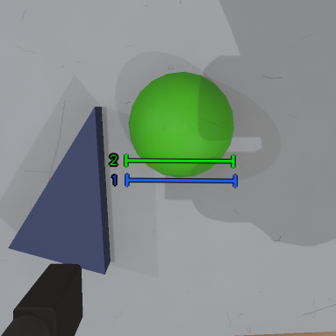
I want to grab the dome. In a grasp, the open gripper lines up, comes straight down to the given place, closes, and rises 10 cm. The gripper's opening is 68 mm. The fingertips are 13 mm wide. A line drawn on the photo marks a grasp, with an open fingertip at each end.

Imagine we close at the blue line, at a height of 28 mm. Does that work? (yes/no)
no
